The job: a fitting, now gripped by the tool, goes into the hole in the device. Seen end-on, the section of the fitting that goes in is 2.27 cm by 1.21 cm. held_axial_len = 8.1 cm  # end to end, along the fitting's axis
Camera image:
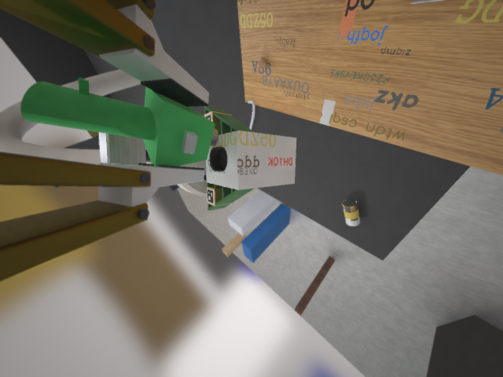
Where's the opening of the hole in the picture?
(217, 159)

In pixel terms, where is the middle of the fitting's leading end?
(211, 135)

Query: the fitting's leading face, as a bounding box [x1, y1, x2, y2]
[206, 125, 218, 145]

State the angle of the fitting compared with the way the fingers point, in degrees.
34

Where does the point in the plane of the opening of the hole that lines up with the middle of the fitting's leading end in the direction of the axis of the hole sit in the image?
(213, 135)

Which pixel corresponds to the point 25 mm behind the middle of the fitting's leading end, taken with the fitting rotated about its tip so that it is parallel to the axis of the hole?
(175, 132)

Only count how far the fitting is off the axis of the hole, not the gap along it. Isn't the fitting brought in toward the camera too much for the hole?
No

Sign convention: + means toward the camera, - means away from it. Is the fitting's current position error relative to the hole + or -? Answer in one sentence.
The error is -.

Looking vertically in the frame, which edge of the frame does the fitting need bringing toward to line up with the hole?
The bottom edge

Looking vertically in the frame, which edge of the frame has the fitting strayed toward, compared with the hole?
The top edge

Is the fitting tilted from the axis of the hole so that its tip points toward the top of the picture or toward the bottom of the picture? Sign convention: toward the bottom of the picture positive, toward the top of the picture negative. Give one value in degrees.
6

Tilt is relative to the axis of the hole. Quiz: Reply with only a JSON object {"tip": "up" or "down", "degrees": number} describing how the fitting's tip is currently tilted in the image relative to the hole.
{"tip": "down", "degrees": 6}

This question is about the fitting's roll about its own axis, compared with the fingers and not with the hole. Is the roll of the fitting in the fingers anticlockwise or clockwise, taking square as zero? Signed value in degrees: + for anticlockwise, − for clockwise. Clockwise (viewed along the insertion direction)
-23

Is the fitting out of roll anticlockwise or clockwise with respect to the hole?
clockwise

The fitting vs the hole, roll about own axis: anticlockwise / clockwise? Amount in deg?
23° clockwise
